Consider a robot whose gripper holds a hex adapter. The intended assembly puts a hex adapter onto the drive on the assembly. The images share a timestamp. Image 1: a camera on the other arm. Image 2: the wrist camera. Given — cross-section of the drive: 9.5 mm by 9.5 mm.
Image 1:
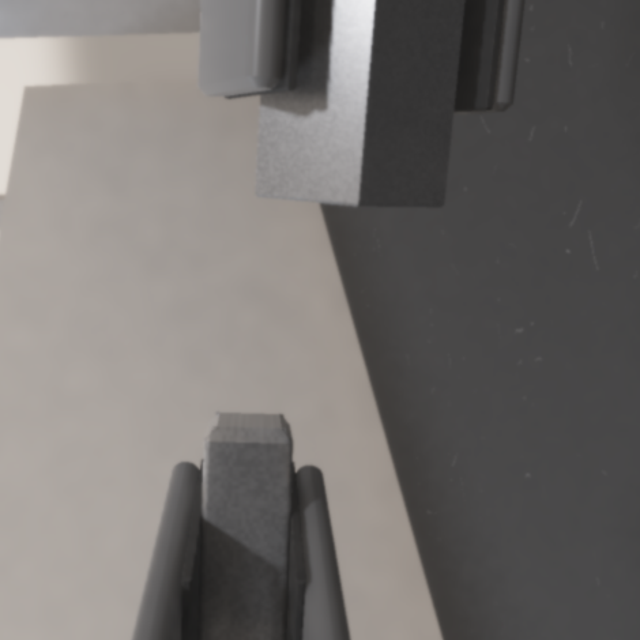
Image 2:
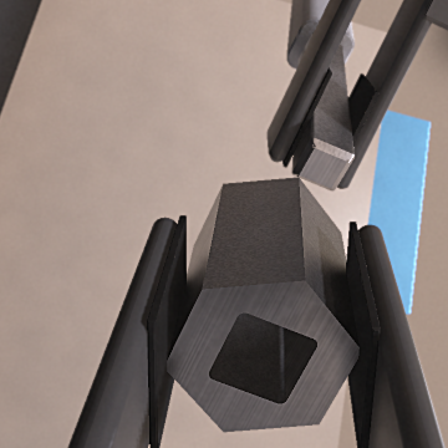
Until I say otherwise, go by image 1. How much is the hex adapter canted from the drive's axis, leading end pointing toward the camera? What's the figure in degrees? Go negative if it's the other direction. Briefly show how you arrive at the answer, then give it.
Leading end at (343, 198)
20 mm back along its center line: (357, 12)
If it were straight, that would be at (349, 20)
The difference has a component of 10.1 px toward the camera
At about 3.31 px/mm, that's 10.1 / 3.31 = 3.1 mm
Its rear end leans asin(3.1 / 20) = 9° that way, so its leading end points away from the camera
So: -9

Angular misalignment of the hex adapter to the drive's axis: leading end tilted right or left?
left

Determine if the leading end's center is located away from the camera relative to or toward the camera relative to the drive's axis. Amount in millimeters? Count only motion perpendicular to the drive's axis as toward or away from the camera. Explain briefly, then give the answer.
Image 1: leading end at (343, 198), drive at (249, 419)
Image 2: leading end at (267, 237), drive at (323, 168)
Let g be the gap along the axis, d the offset away from image 1's camera, and s the offset to the right in image 1
s ≈ 9.6 mm
In image 1 it looks 24.6 mm out along the axis: 0.97 g + 0.22 d - 0.01 s = 24.6
In image 2 it looks 10.5 mm out along the axis: 0.55 g + 0.72 d - 0.43 s = 10.5
Solving: g = 25.2 mm, d = 1.1 mm
So: away, 1.1 mm

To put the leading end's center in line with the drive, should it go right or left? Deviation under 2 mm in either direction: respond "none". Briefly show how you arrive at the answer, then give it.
Leading end at (343, 198), drive at (249, 419)
Gap along the axis ≈ 25.1 mm
Pushed straight on, it lands at (335, 421)
Its miss has a component of 85.6 px right
Scale that way ≈ 8.9 px/mm
Offset = 85.6 / 8.9 = 9.6 mm
So: left
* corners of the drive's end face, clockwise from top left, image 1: (216, 411), (283, 413), (286, 429), (212, 427)
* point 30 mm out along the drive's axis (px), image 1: (258, 151)
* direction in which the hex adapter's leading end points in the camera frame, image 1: [-0.06, 0.98, 0.17]
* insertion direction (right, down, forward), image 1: [-0.03, 1.00, 0.02]
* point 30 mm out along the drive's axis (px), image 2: (325, 279)
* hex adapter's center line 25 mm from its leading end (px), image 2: (263, 350)
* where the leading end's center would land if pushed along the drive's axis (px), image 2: (276, 151)
